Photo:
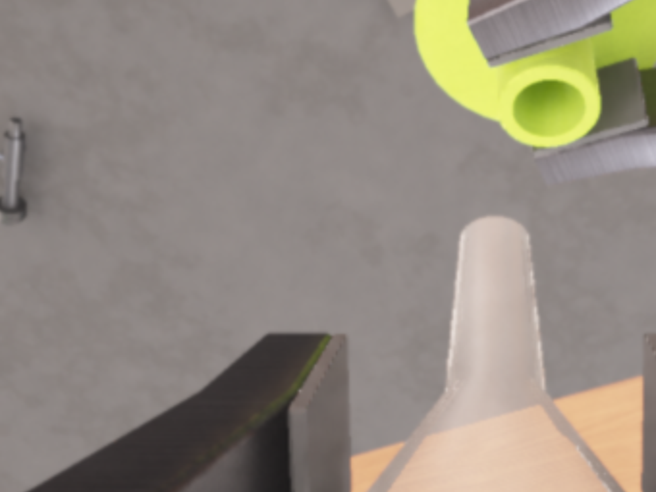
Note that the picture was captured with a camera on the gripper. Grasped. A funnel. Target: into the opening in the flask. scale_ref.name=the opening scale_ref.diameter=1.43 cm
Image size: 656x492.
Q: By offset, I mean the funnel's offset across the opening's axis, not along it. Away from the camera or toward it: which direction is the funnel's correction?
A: Away from the camera.

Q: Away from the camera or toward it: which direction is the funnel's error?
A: Toward the camera.

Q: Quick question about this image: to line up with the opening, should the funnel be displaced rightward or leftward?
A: It should be displaced rightward.
